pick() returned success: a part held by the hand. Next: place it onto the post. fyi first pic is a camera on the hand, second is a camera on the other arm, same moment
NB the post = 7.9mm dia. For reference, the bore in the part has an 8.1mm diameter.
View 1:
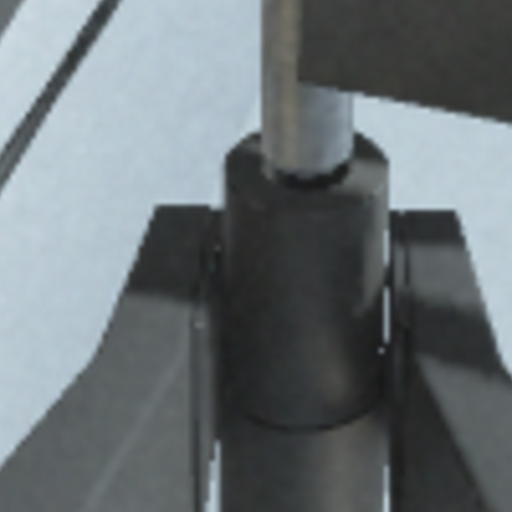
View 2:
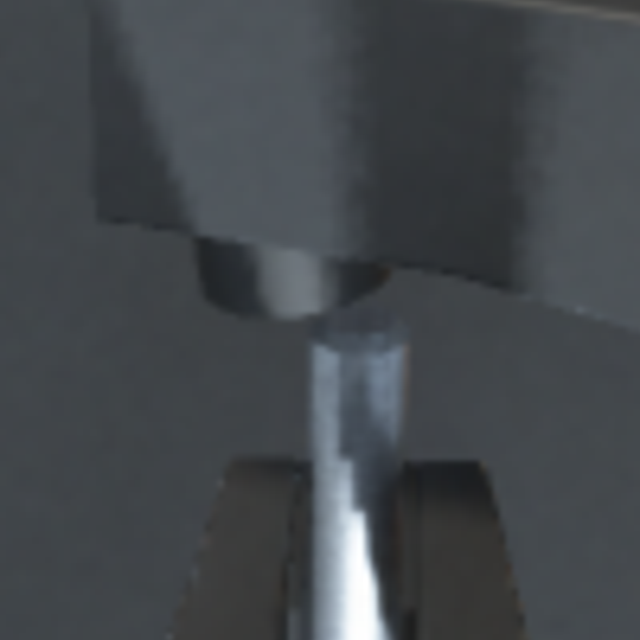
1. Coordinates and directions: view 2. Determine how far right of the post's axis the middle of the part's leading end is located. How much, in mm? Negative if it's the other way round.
-4.9
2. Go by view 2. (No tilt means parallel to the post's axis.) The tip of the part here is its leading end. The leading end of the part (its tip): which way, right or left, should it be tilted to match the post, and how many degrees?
Left, 8.1°
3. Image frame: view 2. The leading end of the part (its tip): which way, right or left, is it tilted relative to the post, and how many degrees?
Right, 8.1°
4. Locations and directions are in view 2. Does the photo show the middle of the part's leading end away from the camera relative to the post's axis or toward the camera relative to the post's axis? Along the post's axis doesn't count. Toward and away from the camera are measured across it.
Away
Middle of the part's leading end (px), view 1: x=306, y=164
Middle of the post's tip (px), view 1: x=306, y=161
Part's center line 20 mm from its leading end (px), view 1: x=303, y=341
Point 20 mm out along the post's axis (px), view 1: x=302, y=365
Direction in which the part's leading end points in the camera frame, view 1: [0.03, -0.91, -0.42]
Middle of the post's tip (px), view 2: x=361, y=318
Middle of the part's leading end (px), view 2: x=298, y=278
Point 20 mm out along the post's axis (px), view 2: x=365, y=74
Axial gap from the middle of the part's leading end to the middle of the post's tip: 2.7 mm
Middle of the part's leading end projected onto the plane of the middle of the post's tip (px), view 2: x=298, y=310
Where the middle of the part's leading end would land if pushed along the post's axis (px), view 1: x=307, y=137
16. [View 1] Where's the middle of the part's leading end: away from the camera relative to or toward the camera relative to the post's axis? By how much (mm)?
5.1 mm away
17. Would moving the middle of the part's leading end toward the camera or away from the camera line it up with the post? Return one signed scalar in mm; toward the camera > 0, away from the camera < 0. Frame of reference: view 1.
5.1
